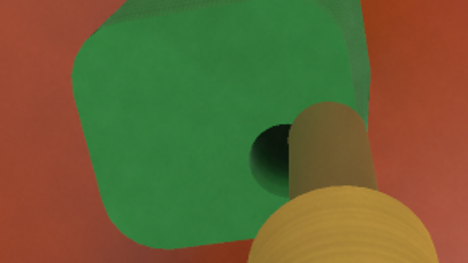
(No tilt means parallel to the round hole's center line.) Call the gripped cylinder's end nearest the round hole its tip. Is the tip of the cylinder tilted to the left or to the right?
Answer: The tip is tilted to the left.

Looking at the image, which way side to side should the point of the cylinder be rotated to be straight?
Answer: Right

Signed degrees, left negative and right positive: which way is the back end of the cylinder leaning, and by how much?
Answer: +5°

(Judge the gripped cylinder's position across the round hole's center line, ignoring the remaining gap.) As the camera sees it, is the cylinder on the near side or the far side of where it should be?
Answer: the near side

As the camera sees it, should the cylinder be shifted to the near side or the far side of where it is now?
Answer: the far side

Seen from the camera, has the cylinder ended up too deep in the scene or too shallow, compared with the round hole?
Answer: Too shallow

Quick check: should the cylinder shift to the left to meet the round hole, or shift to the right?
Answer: It should shift to the left.

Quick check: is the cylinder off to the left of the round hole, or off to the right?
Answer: It's off to the right.
